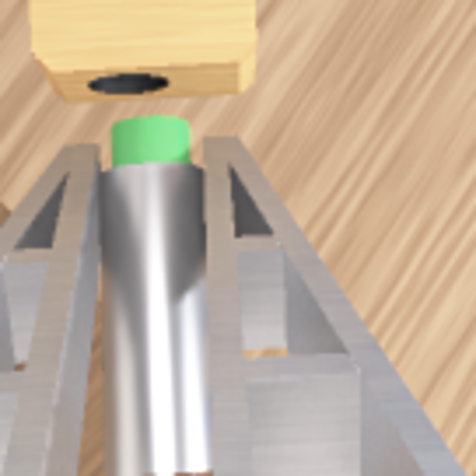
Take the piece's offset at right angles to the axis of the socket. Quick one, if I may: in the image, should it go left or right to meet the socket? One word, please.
left
